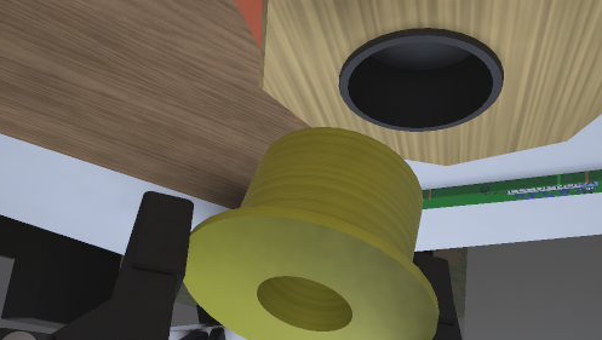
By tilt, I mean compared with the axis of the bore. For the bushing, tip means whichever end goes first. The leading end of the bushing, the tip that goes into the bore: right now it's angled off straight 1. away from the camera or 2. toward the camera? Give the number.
1
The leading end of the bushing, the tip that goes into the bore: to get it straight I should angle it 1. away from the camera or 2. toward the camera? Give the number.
2
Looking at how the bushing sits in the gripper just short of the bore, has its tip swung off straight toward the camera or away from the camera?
Its tip has swung 21° away from the camera.
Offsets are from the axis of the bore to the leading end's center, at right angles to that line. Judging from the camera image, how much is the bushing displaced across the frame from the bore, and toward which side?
17.7 mm toward the left
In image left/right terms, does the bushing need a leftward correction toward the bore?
No
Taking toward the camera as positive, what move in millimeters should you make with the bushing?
-21.3 mm
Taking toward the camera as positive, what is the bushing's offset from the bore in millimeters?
21.3 mm
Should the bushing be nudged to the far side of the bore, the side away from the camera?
Yes
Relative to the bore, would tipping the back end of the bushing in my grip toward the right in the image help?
Yes
